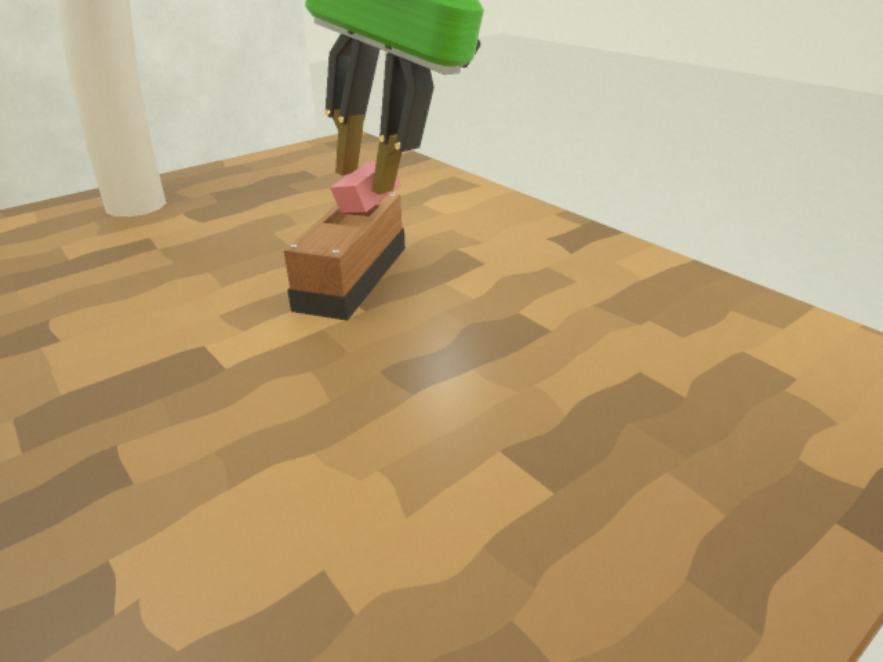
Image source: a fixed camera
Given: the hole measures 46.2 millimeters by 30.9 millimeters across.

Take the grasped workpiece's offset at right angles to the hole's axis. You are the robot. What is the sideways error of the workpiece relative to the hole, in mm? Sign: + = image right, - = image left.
+16.4 mm

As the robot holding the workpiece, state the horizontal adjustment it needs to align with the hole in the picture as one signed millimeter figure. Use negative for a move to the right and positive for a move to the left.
+16.4 mm

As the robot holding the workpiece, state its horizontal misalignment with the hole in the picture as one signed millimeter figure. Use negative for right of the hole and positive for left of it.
-16.4 mm

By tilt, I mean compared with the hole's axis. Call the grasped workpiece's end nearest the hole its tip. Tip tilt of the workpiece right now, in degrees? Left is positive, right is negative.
-18°

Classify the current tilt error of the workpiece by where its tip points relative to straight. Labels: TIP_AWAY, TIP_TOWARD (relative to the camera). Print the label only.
TIP_TOWARD
